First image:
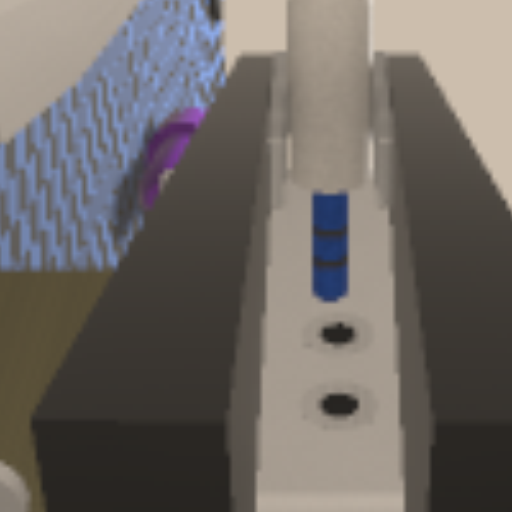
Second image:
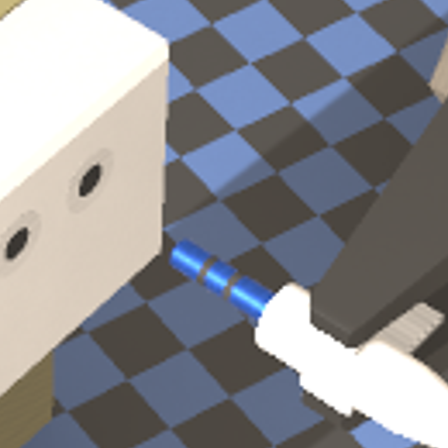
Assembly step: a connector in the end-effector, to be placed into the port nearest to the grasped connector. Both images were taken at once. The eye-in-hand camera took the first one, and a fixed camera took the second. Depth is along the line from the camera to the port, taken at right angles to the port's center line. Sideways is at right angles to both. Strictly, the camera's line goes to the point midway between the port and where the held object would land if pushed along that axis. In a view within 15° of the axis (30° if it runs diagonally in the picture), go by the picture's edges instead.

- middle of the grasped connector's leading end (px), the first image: (330, 295)
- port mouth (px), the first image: (339, 405)
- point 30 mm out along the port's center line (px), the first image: (340, 153)
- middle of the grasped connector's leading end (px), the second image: (177, 250)
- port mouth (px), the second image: (90, 180)
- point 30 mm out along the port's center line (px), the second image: (303, 315)
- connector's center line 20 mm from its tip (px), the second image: (322, 343)
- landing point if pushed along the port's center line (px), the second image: (84, 191)
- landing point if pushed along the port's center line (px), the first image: (330, 399)

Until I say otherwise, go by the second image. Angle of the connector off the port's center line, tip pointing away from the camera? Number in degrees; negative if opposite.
0

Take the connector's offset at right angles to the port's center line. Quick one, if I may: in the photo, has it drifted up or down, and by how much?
Down, 1.4 mm

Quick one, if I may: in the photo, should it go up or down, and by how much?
Up, 1.4 mm
